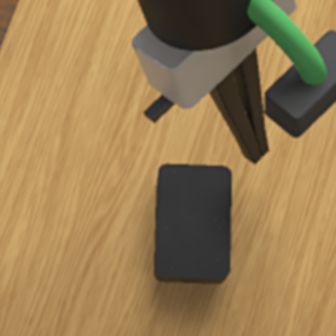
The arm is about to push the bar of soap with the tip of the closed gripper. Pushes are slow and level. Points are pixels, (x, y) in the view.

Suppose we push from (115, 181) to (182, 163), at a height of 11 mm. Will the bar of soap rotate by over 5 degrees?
Yes.
